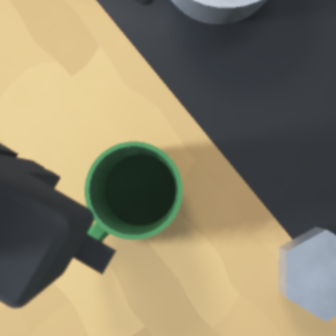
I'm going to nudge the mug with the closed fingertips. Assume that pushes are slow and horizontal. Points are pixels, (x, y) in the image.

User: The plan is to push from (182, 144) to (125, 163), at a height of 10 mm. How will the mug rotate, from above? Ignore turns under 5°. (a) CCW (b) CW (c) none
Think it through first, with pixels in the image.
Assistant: In the image, it goes mostly left.
The center of mass is at (132, 195).
The push's line passes above the center of mass.
Pushing left, above the center of mass, turns it counterclockwise.
Answer: a
